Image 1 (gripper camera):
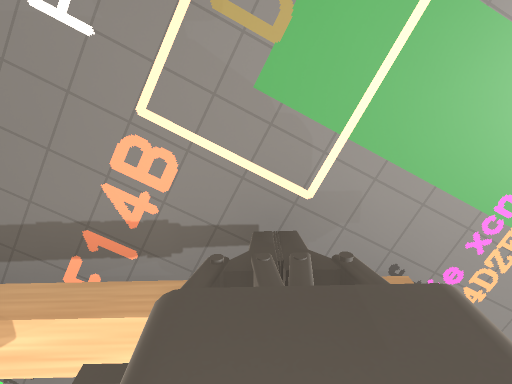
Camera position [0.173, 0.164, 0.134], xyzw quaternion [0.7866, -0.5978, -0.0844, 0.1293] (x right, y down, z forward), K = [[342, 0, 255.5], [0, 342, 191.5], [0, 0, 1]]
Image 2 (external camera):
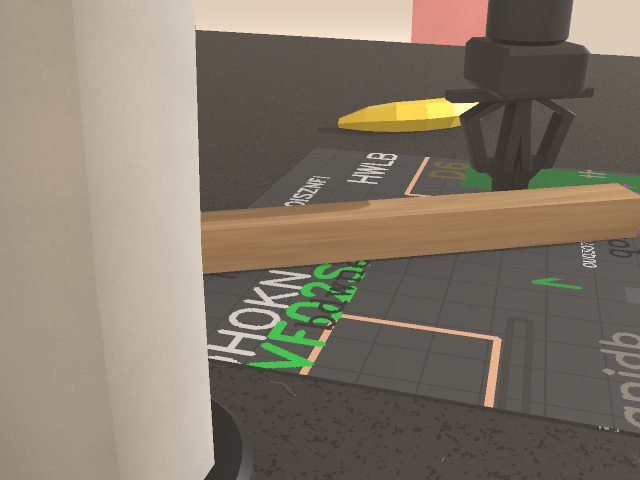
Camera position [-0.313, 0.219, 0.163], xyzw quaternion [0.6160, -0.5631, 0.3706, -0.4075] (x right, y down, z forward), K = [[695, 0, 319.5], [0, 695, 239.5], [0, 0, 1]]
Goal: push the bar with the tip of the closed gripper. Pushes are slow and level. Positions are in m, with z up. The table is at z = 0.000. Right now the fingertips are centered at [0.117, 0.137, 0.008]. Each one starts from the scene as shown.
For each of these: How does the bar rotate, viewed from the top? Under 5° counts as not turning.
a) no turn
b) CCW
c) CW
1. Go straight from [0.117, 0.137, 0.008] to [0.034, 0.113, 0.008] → c
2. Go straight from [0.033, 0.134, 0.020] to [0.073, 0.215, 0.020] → a
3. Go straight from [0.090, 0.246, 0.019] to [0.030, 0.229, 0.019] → b
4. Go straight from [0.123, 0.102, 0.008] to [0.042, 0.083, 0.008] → c
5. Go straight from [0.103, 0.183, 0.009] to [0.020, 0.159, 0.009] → c
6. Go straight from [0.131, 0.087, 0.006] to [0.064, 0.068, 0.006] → c
